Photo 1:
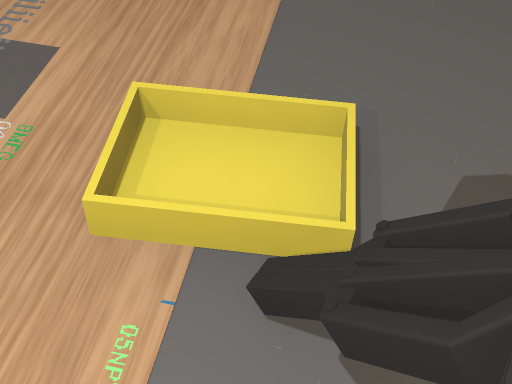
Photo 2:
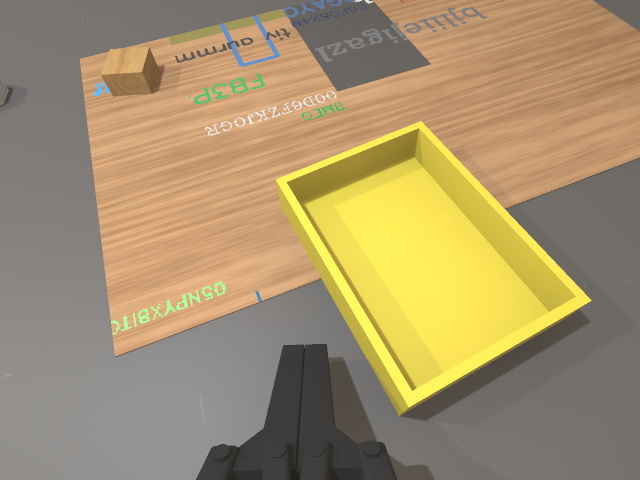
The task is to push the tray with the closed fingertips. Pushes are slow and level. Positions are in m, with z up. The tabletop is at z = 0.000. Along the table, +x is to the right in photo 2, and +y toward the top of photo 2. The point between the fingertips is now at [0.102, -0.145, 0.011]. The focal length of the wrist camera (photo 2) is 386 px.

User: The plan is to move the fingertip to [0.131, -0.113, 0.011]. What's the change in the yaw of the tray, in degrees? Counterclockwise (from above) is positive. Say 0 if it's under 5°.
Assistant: 0
